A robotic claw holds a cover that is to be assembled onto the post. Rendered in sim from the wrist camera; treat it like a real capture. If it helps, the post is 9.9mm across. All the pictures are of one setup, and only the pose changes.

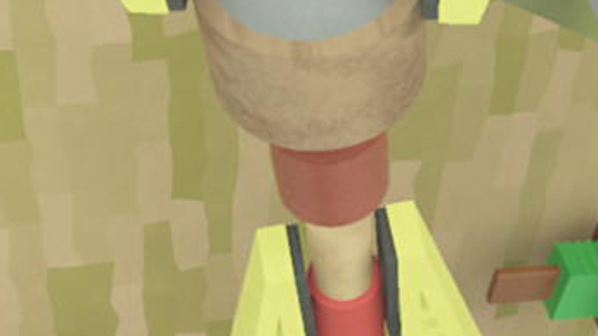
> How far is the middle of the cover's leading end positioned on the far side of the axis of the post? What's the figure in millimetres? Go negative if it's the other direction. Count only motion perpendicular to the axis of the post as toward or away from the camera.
0.0
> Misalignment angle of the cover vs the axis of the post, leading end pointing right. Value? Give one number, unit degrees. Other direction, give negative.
0
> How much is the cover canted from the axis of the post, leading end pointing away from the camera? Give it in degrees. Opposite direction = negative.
0
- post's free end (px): (337, 211)
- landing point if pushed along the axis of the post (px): (337, 211)
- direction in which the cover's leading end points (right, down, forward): [-0.04, 0.57, 0.82]

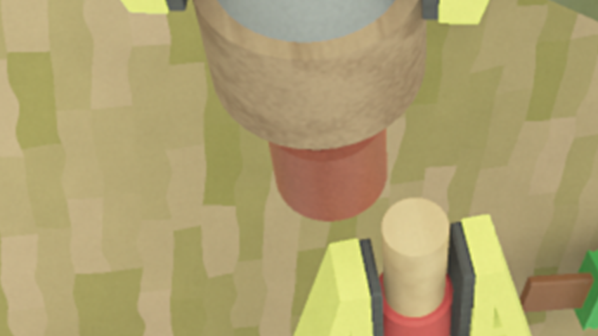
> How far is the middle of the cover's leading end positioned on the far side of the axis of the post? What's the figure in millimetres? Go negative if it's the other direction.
7.3
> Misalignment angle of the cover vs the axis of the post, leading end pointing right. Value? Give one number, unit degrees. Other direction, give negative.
0
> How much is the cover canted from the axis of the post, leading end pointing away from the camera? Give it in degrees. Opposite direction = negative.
1
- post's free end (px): (415, 226)
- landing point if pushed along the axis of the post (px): (333, 188)
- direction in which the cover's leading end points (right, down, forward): [-0.05, 0.55, 0.83]

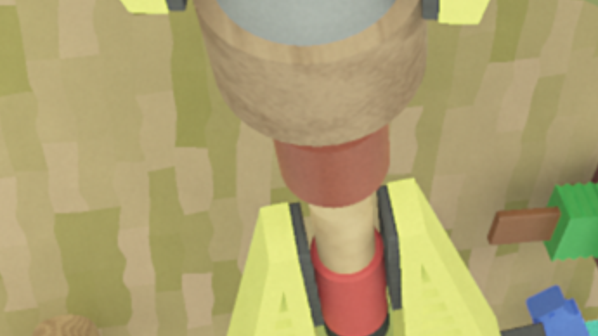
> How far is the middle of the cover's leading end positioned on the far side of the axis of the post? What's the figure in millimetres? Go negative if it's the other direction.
0.3
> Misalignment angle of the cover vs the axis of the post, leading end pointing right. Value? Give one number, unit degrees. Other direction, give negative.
0
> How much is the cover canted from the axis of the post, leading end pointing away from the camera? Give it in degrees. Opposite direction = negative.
0
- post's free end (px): (339, 193)
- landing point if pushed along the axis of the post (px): (339, 191)
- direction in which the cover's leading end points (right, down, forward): [-0.04, 0.51, 0.86]

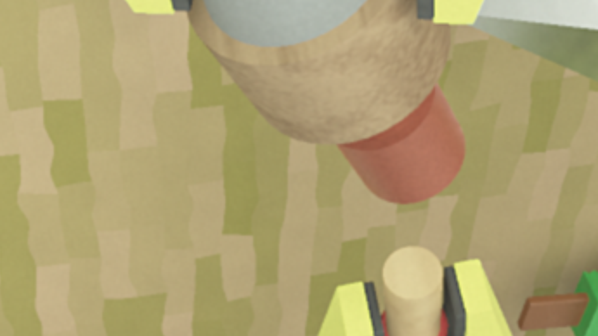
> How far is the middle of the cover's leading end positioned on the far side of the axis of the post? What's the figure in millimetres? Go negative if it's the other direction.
3.0
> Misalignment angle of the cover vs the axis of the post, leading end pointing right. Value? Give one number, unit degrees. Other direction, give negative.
17
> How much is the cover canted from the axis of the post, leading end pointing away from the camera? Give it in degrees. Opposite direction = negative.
4
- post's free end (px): (412, 272)
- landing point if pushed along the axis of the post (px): (413, 256)
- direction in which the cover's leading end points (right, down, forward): [0.24, 0.49, 0.84]

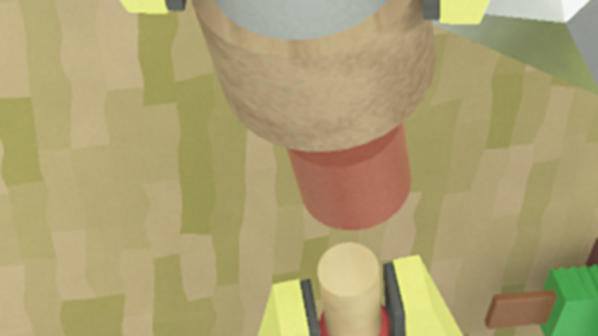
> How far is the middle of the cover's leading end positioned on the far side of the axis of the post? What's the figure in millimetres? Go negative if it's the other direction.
0.5
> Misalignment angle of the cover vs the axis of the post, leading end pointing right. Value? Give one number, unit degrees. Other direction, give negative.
4
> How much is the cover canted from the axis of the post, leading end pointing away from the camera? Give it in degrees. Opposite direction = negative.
-1
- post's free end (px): (348, 269)
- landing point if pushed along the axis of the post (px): (362, 265)
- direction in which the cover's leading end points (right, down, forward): [0.04, 0.58, 0.81]

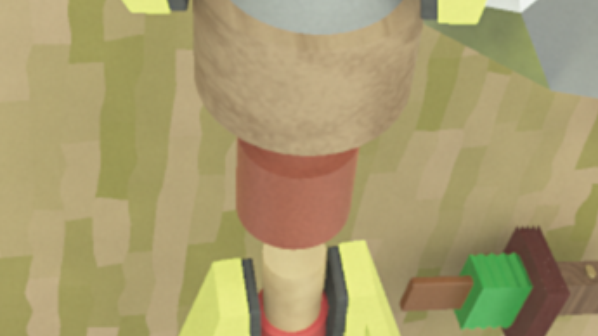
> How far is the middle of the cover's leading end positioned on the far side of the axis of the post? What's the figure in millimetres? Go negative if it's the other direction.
-2.5
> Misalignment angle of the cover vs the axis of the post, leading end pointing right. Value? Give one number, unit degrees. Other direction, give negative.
-1
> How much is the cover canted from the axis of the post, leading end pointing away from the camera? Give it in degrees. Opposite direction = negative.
-7
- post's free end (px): (294, 251)
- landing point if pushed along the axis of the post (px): (290, 265)
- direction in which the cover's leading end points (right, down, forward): [-0.16, 0.64, 0.75]

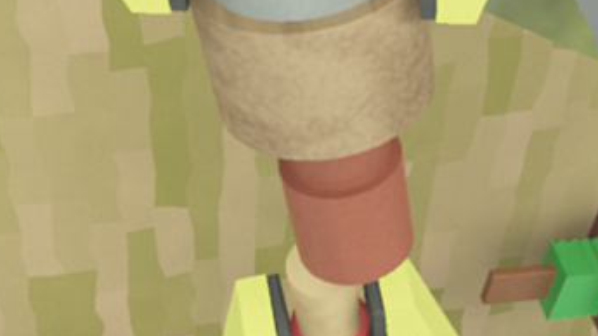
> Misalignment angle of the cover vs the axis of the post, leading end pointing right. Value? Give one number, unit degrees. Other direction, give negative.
3
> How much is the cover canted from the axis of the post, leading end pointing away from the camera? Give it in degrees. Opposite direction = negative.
-17
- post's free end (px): (320, 264)
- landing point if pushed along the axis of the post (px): (358, 261)
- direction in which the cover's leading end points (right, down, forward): [0.06, 0.76, 0.65]

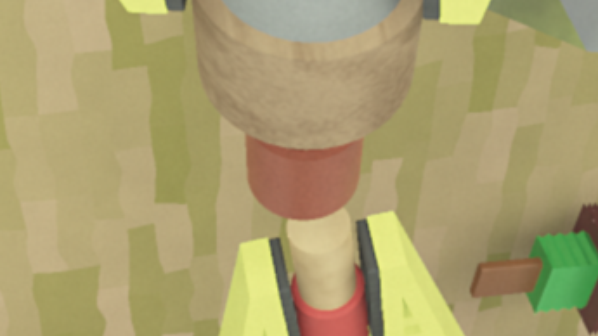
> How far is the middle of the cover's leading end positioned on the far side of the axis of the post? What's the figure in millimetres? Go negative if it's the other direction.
1.6
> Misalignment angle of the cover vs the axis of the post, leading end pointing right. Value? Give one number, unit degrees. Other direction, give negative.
-6
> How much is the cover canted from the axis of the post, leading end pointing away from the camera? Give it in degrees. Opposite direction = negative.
2
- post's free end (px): (318, 225)
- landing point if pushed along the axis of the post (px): (310, 217)
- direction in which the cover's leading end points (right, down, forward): [-0.14, 0.55, 0.83]
